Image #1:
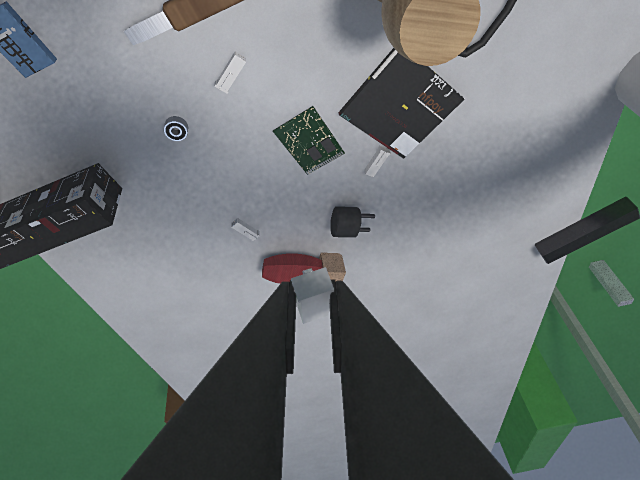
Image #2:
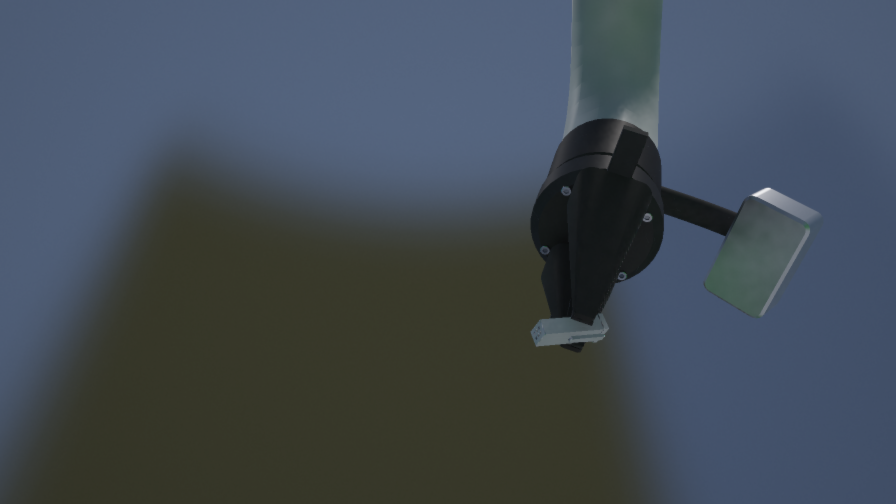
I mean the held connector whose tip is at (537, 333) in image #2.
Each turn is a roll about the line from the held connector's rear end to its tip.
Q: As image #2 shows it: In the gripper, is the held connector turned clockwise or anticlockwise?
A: Clockwise

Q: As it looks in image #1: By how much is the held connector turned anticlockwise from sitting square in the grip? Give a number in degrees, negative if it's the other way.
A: 18

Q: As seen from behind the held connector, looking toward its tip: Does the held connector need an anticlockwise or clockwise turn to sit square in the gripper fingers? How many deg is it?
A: Clockwise, 18°

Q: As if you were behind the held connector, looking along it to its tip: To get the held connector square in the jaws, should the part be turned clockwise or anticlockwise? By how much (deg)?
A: Clockwise, 18°
